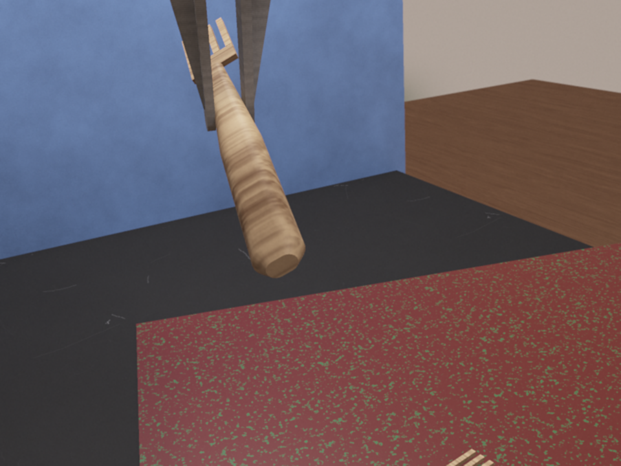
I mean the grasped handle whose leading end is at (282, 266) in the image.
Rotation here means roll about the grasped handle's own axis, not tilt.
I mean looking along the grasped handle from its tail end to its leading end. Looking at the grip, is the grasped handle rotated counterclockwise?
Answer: No

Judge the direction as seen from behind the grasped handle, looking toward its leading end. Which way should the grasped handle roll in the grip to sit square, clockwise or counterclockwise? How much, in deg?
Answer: Counterclockwise, 27.6°

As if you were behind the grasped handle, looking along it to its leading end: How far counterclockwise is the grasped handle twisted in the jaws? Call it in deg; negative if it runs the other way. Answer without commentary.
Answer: -27.6
